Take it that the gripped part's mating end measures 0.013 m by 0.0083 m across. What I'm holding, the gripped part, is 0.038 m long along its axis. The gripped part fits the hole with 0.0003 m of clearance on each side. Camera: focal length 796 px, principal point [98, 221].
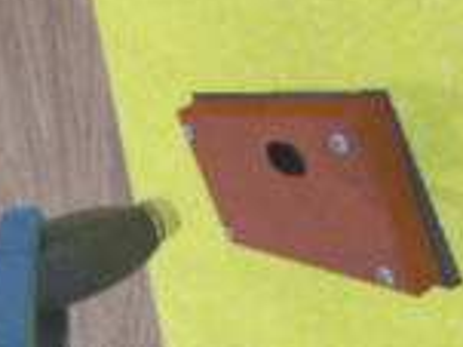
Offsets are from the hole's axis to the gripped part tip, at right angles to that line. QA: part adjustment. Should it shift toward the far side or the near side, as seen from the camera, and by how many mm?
Far side, 13.8 mm
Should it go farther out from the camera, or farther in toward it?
Farther out from the camera, 13.8 mm.
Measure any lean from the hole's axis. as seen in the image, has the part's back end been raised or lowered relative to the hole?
it's been raised.
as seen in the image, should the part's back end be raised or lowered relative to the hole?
it should be lowered.
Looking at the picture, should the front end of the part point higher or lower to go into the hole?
higher
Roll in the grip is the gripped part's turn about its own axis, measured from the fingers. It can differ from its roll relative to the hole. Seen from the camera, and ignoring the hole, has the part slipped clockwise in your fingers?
No
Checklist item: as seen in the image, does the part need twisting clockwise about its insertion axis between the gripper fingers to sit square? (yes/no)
Yes
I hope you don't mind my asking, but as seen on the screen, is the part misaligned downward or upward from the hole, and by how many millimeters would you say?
Upward, 3.5 mm
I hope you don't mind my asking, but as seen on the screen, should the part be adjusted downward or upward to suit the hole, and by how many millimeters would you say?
Downward, 3.5 mm
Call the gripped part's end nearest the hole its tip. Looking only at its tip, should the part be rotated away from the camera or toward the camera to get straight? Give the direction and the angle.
Toward the camera, 5°
